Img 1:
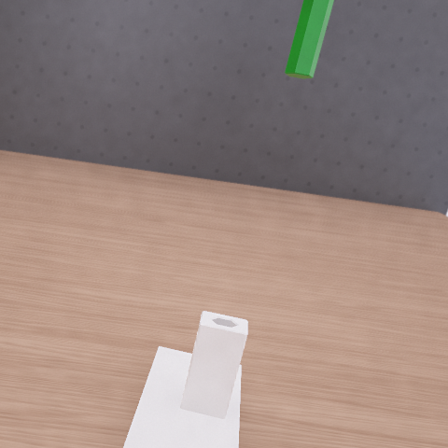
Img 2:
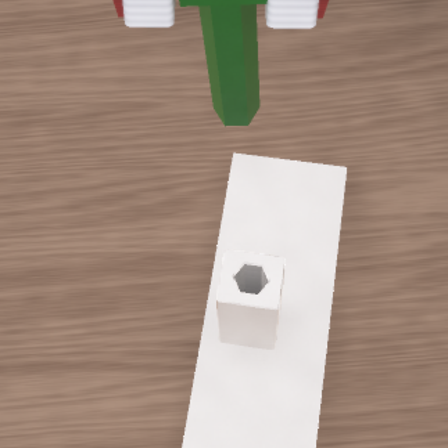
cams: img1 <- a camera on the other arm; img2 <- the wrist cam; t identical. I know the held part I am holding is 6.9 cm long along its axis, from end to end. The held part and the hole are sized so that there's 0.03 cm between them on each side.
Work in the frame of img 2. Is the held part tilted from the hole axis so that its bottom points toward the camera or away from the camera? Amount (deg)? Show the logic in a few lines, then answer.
If it were straight, the held part would be seen about 32° from end-on
It's seen about 25° from end-on
Its tail end leans 32 - 25 = 7° toward the camera, so its bottom points away from the camera
Answer: away, 7°

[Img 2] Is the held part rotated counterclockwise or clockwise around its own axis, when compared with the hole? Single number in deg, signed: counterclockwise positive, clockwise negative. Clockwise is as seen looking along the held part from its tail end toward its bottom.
9

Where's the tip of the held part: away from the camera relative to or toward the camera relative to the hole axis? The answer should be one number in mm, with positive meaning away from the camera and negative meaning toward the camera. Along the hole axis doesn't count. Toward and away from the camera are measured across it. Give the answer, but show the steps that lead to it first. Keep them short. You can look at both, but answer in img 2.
Img 2: bottom at [236, 108], hole at [251, 278]
Img 1: bottom at [298, 76], hole at [224, 321]
Let g be the gap along the axis, d the offset away from img 2's camera, and s the offset to the right in img 2
s ≈ -3.7 mm
In img 2 it looks 32.9 mm out along the axis: 0.38 g + 0.93 d + 0.02 s = 32.9
In img 1 it looks 81.7 mm out along the axis: 0.95 g - 0.32 d - 0.06 s = 81.7
Solving: g = 85.9 mm, d = 0.4 mm
Answer: 0.4
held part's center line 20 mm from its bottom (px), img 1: [316, 8]
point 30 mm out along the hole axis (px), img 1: [244, 243]
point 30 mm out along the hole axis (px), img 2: [252, 232]
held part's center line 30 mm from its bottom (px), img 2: [229, 31]
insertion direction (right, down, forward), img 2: [0.05, 0.46, 0.89]
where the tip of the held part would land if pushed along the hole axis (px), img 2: [237, 275]
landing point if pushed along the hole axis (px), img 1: [234, 324]

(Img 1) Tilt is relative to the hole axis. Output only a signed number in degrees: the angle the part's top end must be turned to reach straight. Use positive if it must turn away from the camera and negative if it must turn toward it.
-7

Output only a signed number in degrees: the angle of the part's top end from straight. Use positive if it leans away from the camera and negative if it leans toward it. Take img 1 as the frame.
7
